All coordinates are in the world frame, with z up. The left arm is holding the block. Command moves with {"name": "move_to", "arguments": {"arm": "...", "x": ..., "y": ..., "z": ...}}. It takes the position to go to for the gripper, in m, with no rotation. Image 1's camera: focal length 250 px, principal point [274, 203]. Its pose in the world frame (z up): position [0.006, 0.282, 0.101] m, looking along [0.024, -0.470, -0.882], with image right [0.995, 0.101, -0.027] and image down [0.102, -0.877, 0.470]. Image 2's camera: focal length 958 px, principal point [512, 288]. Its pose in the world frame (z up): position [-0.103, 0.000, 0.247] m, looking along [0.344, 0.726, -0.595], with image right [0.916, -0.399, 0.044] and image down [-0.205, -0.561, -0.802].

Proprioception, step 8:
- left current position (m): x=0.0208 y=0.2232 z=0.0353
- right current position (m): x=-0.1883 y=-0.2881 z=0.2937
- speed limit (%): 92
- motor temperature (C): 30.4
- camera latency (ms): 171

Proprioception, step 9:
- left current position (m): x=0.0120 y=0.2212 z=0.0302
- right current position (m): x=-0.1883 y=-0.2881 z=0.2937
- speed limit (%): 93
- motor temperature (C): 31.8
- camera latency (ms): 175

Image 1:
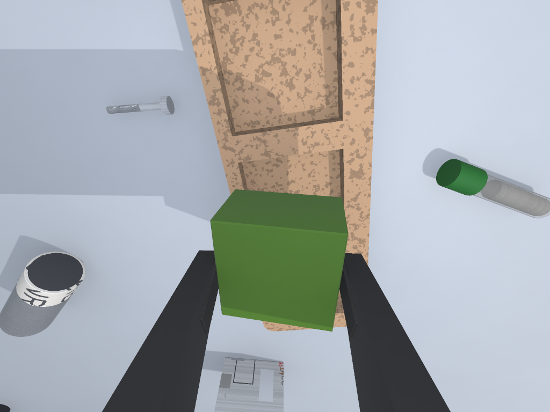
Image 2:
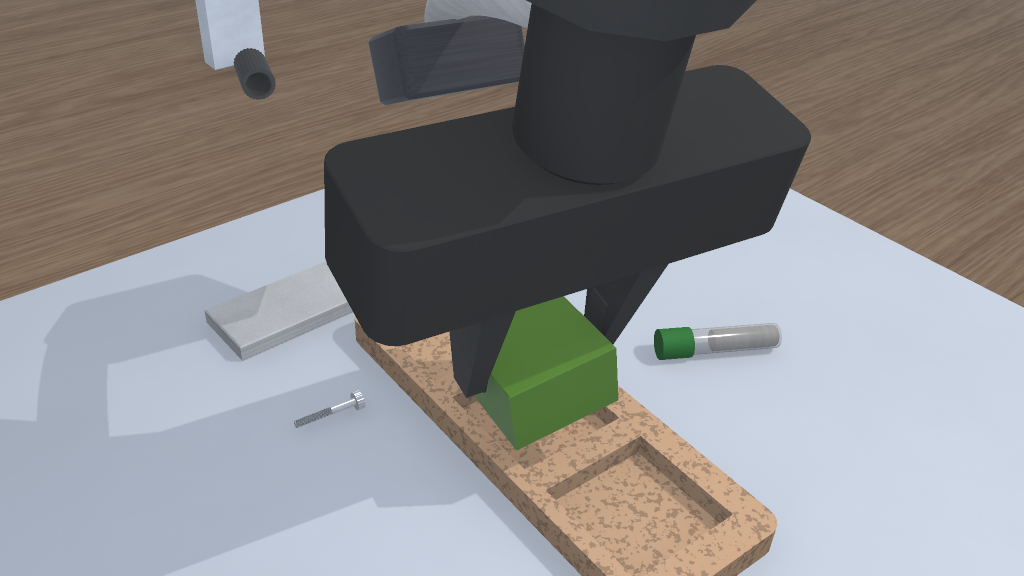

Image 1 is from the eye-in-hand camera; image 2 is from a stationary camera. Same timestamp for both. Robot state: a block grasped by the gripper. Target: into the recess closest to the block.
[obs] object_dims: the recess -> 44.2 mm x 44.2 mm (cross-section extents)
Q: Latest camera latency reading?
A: 175 ms
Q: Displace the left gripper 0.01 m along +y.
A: {"name": "move_to", "arguments": {"arm": "left", "x": 0.0120, "y": 0.2312, "z": 0.0302}}
